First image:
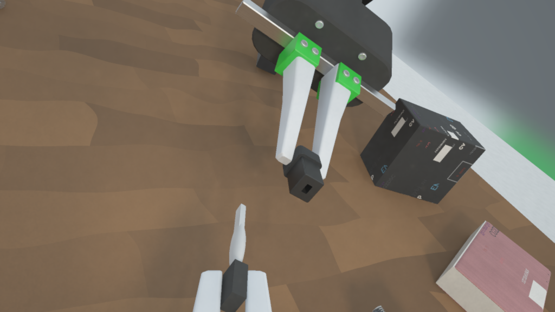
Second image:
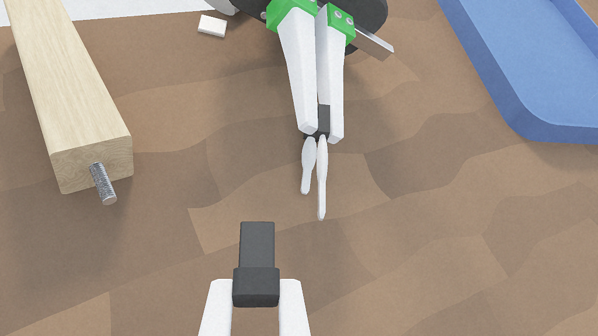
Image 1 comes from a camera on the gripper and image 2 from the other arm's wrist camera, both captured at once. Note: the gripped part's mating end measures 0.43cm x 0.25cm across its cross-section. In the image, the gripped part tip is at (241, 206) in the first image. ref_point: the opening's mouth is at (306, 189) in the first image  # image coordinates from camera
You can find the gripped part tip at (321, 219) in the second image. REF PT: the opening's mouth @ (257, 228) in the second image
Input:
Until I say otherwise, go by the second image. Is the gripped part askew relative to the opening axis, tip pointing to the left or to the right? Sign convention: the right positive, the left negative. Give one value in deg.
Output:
-4
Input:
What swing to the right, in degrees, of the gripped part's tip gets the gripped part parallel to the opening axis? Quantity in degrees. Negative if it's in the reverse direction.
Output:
4
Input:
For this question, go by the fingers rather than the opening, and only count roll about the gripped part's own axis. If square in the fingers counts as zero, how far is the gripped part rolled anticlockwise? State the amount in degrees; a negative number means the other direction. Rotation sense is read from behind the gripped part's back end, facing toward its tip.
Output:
-29
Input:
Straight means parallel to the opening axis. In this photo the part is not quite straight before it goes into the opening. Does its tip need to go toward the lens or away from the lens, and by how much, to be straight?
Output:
Toward the lens, 2°
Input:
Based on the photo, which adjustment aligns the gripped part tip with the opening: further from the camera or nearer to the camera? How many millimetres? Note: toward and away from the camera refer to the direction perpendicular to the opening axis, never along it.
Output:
18.8 mm nearer
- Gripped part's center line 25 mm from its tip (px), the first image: (237, 244)
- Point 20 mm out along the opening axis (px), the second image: (258, 177)
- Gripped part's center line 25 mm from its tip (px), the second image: (322, 163)
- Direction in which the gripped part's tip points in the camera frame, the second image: [-0.04, 0.87, -0.49]
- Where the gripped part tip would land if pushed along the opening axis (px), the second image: (323, 247)
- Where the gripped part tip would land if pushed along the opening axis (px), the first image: (241, 190)
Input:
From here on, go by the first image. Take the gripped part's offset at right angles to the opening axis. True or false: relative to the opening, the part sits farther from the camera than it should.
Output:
False
